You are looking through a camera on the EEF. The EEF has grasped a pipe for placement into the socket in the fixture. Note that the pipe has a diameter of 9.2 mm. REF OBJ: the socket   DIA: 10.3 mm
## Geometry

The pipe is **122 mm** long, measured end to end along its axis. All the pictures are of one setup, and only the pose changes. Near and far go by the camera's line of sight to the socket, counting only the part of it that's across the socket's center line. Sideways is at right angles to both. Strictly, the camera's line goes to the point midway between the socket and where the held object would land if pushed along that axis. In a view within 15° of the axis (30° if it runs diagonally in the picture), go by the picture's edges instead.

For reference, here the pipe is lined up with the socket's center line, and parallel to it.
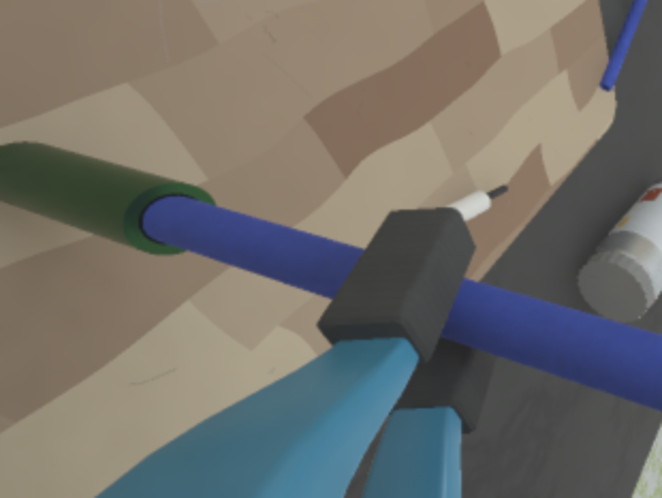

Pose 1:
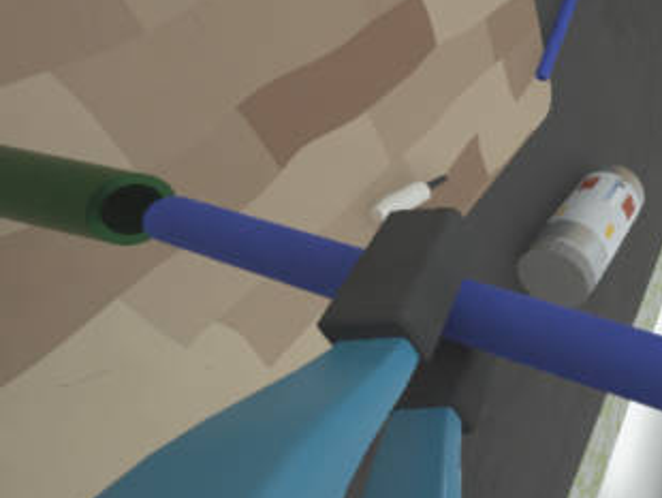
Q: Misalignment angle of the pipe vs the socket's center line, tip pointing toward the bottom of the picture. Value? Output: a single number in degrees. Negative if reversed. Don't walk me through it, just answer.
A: -3.2
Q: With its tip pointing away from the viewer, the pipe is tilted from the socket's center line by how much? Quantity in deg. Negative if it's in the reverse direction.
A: +7.4
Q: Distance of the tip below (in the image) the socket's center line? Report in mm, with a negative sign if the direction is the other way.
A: +0.2

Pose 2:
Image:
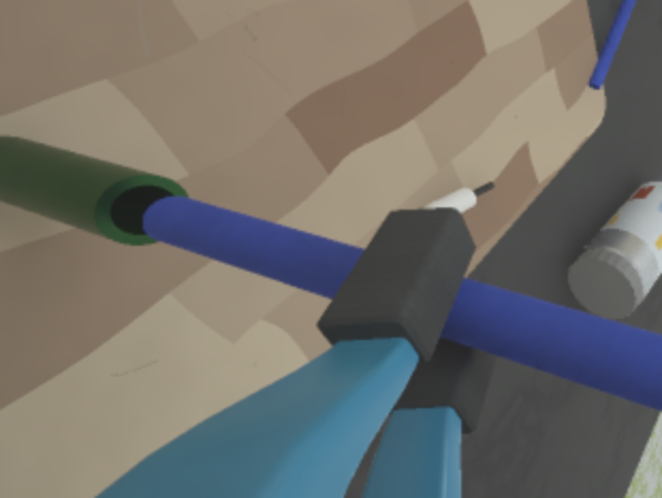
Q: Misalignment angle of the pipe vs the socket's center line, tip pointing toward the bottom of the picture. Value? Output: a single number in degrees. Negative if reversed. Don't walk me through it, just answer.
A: -0.1
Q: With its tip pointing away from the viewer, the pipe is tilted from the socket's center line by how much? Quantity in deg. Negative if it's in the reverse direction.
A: -0.1
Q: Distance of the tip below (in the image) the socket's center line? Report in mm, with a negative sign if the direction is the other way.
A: +0.1

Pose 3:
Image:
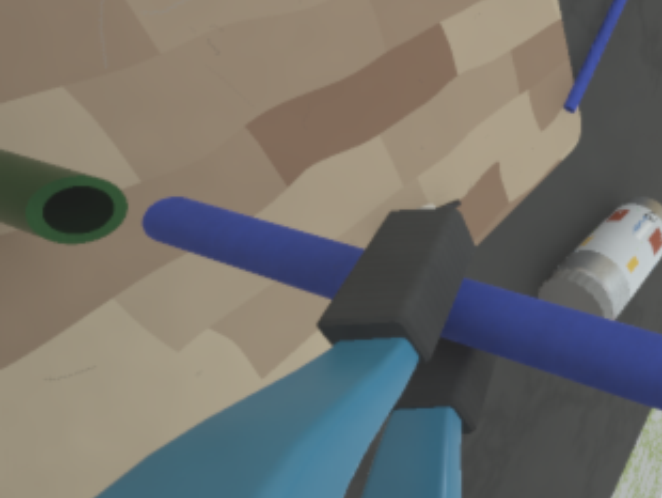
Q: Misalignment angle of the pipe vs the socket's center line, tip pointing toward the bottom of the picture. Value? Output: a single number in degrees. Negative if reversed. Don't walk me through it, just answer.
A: 0.0
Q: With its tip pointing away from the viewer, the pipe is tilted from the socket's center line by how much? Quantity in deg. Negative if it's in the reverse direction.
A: 0.0
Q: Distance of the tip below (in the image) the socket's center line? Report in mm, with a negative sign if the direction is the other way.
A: -3.6

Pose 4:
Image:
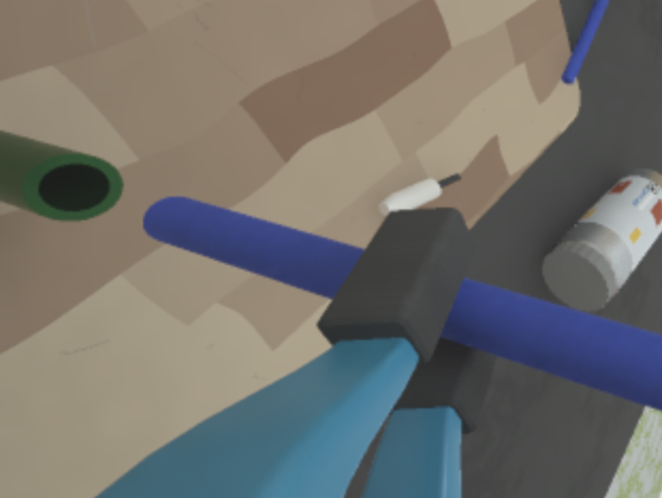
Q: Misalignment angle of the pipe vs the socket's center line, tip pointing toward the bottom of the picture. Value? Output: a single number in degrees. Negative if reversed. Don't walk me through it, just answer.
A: 0.0
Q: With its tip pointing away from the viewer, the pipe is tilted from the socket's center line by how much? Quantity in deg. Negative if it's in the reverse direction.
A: 0.0
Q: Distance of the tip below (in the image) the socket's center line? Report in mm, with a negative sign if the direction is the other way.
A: +0.1

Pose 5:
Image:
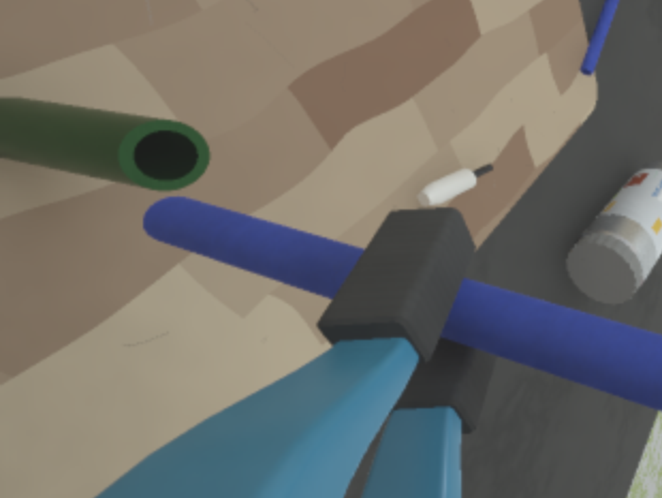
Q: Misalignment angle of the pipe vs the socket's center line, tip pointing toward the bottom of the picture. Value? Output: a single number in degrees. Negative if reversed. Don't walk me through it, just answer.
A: -2.7
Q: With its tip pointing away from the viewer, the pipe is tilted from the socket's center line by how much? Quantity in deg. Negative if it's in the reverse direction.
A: +0.8
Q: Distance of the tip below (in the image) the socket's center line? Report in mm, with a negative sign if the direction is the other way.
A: +11.9

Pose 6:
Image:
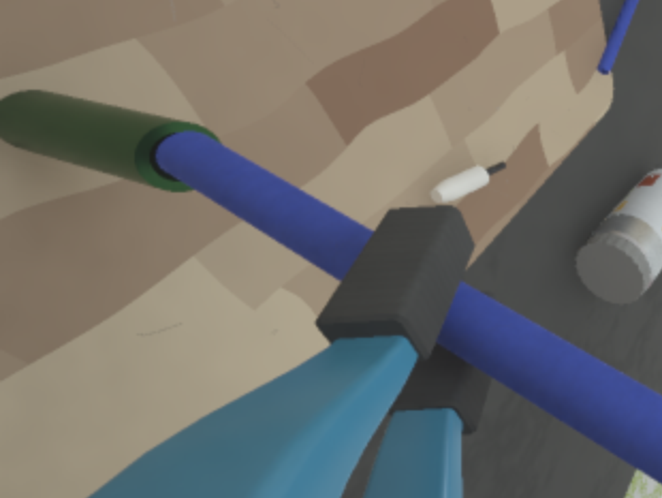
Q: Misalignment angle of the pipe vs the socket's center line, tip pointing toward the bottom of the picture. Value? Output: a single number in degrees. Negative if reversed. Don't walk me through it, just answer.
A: -11.4
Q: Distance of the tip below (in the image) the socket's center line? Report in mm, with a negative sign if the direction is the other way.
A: -0.9

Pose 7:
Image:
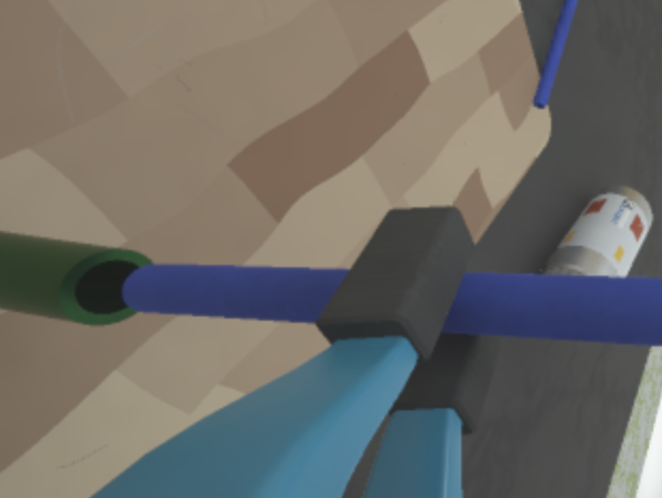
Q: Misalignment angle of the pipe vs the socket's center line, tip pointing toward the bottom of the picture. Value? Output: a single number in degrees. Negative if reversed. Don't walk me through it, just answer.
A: +4.2
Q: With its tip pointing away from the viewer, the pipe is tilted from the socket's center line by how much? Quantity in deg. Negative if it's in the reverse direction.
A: +6.0
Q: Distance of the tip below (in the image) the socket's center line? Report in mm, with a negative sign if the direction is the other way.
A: -1.1
